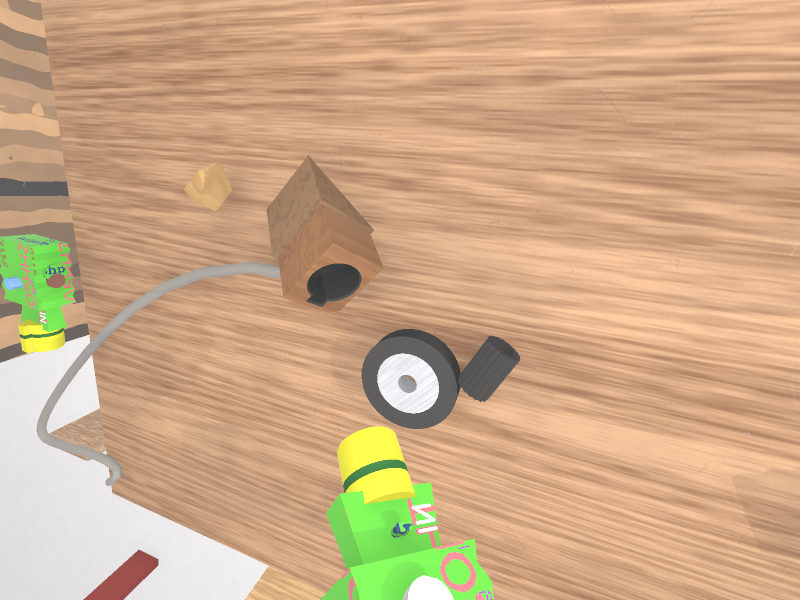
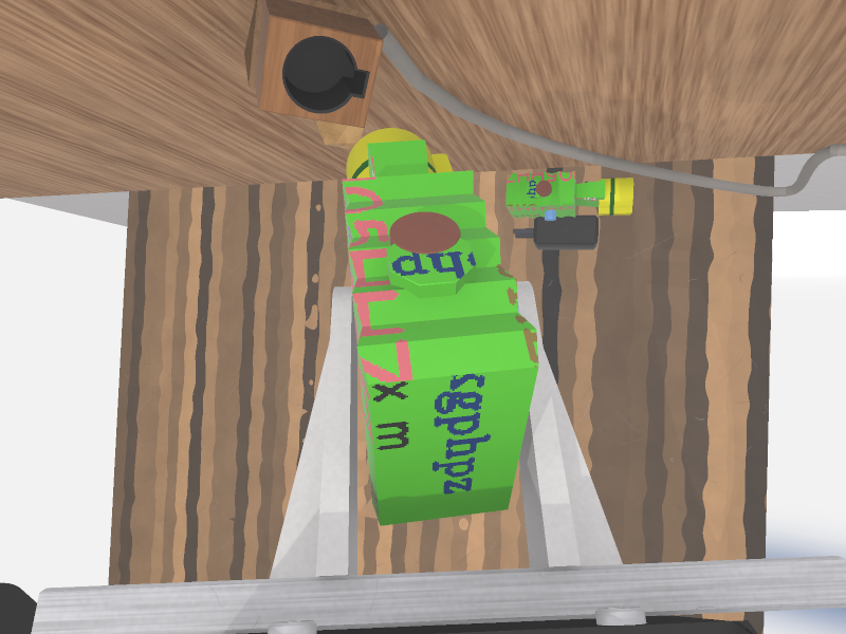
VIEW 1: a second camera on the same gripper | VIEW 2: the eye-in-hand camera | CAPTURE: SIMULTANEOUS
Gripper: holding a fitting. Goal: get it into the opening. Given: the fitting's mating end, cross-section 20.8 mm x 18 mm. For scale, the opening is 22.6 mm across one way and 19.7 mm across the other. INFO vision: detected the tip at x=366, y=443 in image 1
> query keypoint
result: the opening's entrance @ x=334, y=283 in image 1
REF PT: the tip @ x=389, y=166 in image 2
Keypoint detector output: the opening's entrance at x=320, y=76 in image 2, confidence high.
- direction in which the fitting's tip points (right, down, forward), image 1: [-0.30, -0.63, 0.72]
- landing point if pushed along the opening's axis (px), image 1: x=330, y=294
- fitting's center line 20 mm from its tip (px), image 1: x=385, y=515
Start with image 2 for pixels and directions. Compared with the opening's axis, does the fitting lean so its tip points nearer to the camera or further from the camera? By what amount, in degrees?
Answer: 1° nearer
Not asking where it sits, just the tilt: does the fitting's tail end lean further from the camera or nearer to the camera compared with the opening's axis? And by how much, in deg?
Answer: 1° further
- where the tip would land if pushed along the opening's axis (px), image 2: x=342, y=72
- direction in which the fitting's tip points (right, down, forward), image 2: [-0.14, -0.69, 0.71]
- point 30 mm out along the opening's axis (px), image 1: x=351, y=347
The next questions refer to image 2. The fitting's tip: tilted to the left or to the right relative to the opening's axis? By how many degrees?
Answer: 8° right
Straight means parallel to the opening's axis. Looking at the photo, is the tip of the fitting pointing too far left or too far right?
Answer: It's pointing too far right.
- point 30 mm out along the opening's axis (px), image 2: x=337, y=117
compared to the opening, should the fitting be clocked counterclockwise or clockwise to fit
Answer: clockwise
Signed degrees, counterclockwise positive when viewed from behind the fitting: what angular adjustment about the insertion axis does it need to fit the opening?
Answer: -16
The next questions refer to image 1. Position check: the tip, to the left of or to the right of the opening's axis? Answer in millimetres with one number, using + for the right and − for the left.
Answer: -2.8
